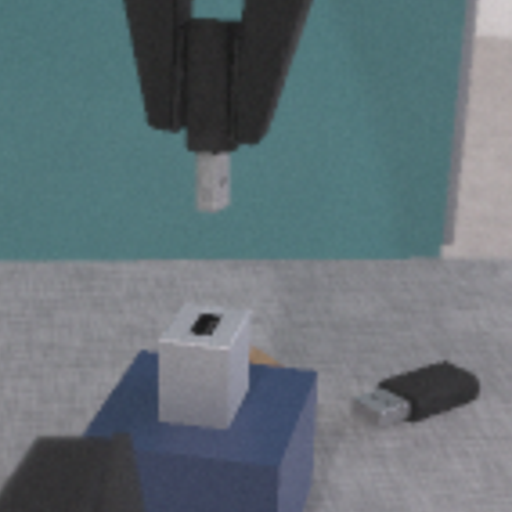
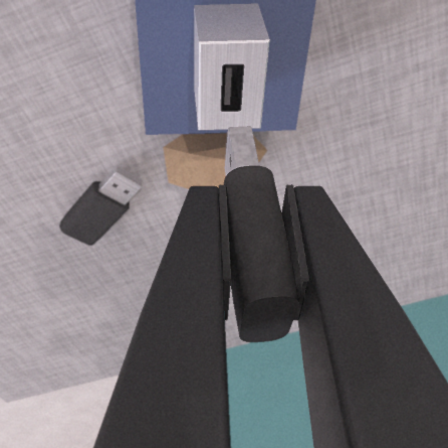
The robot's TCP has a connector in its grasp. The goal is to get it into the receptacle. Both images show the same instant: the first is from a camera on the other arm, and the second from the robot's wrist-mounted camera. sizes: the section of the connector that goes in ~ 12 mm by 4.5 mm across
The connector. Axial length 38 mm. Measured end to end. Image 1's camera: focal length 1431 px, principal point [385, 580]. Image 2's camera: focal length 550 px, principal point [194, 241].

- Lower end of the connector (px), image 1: [212, 208]
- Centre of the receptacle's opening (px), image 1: [205, 324]
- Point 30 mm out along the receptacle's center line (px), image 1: [206, 193]
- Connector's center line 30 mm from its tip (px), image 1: [214, 59]
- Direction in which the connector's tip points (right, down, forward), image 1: [-0.06, 0.93, 0.36]
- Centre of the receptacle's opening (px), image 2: [232, 88]
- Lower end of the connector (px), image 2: [237, 147]
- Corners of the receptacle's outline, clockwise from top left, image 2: [222, 64], [244, 63], [241, 111], [220, 112]
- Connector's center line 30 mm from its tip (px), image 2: [260, 278]
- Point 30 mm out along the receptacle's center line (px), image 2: [247, 167]
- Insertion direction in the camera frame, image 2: [-0.05, -0.72, 0.69]
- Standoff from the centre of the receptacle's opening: 28.1 mm
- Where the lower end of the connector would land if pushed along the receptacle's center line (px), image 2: [224, 75]
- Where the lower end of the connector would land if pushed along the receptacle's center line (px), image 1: [210, 331]
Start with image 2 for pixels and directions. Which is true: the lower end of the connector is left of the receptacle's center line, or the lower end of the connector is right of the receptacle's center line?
Left
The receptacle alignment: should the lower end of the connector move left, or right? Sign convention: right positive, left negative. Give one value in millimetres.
1.2
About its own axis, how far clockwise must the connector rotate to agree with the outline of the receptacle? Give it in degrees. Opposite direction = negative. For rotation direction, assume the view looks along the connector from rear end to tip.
0.0
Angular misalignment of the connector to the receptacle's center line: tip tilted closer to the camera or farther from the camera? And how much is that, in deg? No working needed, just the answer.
Closer, 10.9°
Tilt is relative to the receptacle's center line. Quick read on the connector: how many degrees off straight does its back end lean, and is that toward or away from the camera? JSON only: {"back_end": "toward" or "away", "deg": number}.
{"back_end": "away", "deg": 10.9}
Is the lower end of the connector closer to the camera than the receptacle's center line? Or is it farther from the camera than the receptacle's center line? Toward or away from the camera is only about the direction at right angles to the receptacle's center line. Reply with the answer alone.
Closer
